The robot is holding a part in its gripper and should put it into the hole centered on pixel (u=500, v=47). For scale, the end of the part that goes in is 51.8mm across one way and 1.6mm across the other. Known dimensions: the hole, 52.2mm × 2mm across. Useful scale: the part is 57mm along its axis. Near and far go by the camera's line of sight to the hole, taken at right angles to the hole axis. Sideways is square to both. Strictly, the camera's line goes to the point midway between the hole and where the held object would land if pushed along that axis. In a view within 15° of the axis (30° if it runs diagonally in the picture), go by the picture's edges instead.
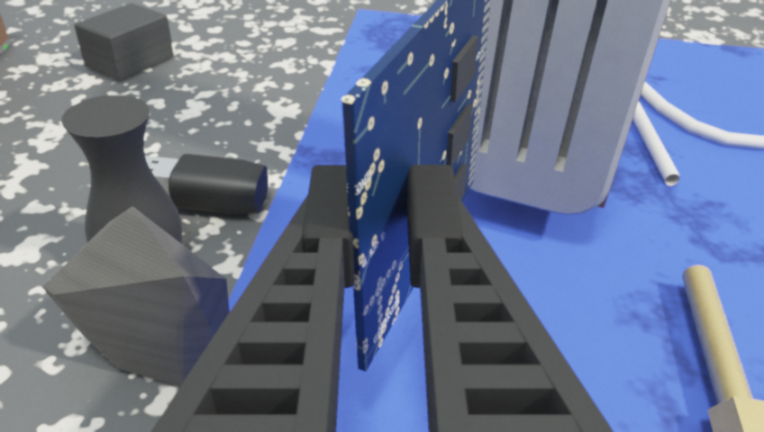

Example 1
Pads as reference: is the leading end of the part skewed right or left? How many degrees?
right, 24.3°
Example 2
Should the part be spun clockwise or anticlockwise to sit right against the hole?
clockwise
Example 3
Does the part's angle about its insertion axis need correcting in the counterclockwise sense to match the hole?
No.
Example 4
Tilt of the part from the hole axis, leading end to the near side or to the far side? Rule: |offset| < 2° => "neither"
near side
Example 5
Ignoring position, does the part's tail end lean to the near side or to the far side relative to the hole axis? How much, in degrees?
far side, 3.7°
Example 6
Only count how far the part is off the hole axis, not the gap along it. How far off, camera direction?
3.8 mm too far from the camera.
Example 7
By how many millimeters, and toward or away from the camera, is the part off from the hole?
3.8 mm away from the camera.
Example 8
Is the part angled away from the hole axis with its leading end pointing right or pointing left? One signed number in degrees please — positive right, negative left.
1.5
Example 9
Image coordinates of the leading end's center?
[479, 79]
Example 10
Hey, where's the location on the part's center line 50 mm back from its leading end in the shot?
[375, 230]
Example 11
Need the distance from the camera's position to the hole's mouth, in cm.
14.4 cm
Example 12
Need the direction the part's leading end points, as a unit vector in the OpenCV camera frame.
[0.41, -0.60, 0.69]
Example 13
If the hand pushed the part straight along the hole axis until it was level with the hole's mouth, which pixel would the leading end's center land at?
[490, 60]
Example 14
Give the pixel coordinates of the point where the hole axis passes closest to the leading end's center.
[489, 65]
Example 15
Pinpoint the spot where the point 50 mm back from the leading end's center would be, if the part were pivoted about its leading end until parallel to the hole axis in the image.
[391, 221]
